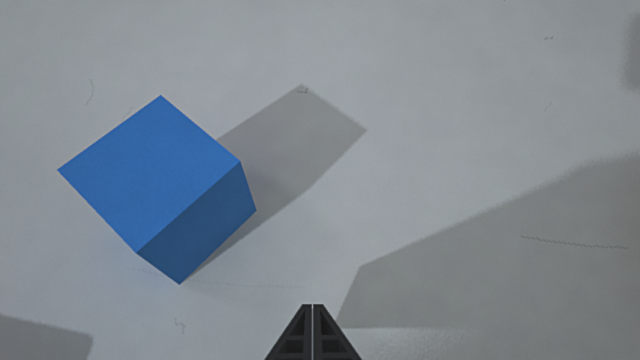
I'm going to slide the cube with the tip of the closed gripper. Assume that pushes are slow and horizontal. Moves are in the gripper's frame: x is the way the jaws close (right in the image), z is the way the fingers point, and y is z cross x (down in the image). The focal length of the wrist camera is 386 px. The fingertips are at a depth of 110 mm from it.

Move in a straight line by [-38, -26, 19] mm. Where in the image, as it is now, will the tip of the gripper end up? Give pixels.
[194, 222]

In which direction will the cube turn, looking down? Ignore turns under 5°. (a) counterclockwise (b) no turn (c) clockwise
b
